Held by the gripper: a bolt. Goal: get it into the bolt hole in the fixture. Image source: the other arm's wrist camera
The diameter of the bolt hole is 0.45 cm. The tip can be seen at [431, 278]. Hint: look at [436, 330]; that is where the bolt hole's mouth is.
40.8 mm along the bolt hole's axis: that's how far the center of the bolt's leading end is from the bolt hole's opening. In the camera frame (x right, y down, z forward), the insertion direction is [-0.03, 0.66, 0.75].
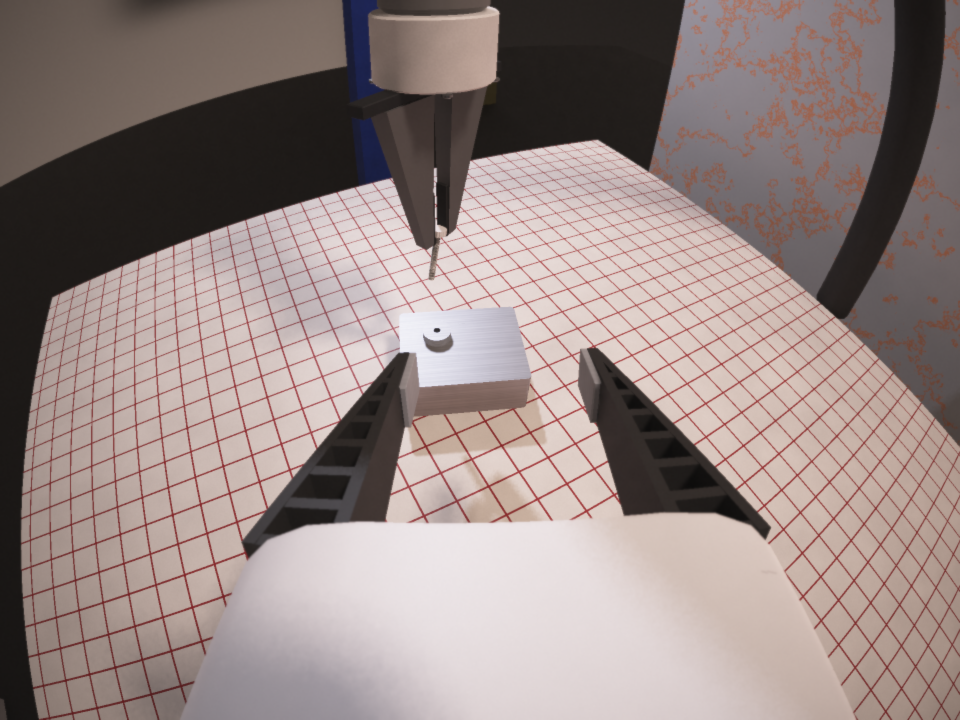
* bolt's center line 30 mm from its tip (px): [437, 232]
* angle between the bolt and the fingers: 12°
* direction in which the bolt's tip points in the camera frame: [-0.17, 0.76, 0.63]
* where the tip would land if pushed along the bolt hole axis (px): [433, 328]
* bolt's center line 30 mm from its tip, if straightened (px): [429, 236]

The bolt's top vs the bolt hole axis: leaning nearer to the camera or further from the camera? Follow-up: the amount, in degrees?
further, 8°

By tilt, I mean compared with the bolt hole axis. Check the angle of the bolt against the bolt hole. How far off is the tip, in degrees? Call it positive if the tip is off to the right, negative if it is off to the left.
-9°

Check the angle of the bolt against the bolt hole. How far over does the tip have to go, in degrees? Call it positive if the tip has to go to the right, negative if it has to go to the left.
+9°

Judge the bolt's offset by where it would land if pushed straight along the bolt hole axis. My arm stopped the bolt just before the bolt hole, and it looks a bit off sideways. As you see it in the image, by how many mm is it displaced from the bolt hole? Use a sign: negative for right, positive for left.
+2 mm

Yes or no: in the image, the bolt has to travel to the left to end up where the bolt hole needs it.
No
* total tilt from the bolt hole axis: 12°
